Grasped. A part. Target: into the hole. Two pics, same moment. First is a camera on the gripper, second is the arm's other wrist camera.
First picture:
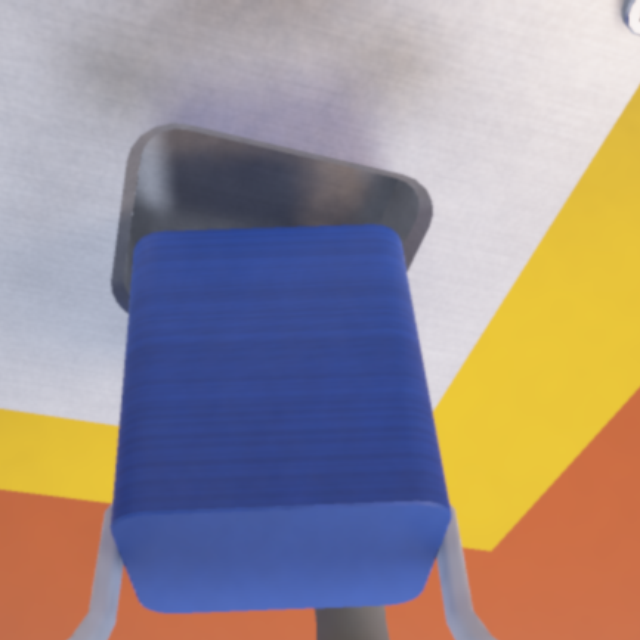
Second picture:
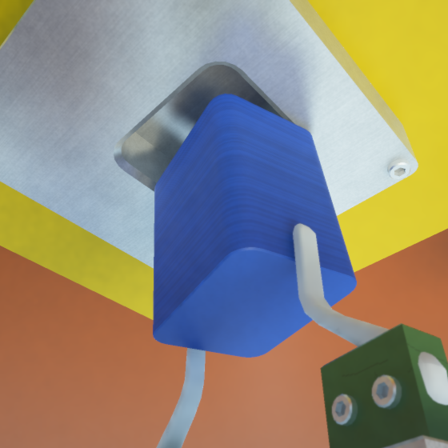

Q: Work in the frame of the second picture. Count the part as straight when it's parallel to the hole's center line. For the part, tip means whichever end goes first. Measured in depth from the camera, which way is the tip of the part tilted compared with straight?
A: Toward the camera

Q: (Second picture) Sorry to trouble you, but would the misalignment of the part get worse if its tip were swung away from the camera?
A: No

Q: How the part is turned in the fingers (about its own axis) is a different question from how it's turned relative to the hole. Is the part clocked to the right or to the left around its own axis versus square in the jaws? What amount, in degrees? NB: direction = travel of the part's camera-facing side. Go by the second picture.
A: Right, 0.1 degrees

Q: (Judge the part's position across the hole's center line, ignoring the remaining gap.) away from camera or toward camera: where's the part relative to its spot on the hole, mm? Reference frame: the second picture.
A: away from camera, 3.7 mm

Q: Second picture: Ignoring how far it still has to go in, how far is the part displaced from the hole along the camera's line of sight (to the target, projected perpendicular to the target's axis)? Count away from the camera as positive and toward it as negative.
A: +3.7 mm

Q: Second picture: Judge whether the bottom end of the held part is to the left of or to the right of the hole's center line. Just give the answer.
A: Right

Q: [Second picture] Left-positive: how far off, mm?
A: -7.3 mm

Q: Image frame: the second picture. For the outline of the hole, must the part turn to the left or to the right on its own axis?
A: Right

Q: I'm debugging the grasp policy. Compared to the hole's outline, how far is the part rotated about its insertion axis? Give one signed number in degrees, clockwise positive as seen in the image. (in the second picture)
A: -15.5°

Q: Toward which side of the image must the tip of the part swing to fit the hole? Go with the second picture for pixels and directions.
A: Right

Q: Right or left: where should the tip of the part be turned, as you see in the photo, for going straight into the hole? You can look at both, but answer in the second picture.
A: right
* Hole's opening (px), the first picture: [265, 255]
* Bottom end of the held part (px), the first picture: [268, 300]
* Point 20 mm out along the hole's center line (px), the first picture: [268, 334]
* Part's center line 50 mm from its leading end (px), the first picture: [281, 556]
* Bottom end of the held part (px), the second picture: [230, 165]
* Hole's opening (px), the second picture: [207, 150]
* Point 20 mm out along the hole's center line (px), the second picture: [204, 196]
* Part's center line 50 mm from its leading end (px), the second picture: [249, 308]
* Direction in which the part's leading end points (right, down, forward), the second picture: [-0.10, -0.79, 0.61]
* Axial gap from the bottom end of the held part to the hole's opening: 2.5 mm
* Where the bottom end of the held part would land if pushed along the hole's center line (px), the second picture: [230, 160]
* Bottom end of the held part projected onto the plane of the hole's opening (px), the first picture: [268, 291]
